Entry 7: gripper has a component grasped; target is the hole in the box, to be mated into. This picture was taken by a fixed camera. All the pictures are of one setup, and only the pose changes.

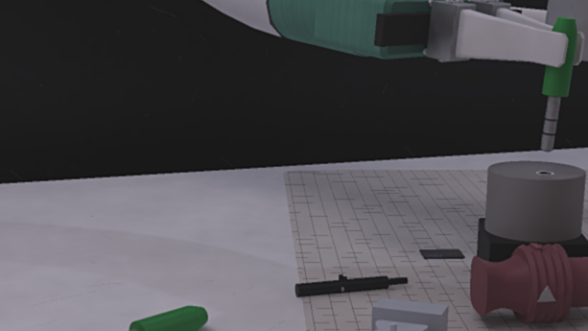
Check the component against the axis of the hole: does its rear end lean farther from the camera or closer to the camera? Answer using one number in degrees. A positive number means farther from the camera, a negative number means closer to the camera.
-3
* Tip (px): (546, 150)
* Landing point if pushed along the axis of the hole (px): (544, 173)

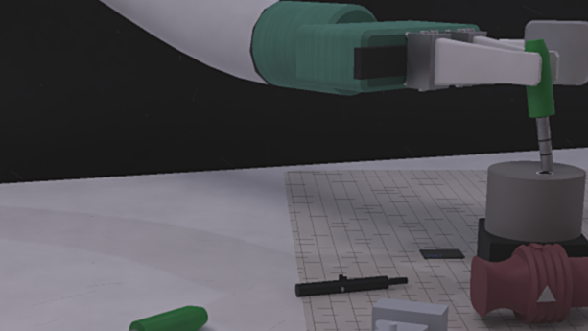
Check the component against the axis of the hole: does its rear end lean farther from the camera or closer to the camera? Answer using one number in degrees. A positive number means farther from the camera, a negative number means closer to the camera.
0
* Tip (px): (547, 171)
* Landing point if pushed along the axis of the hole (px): (547, 173)

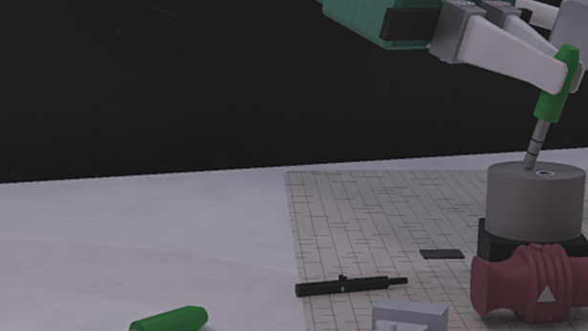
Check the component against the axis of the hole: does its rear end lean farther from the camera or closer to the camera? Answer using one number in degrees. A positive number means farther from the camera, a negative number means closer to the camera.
-10
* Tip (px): (527, 168)
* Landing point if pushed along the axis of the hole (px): (526, 170)
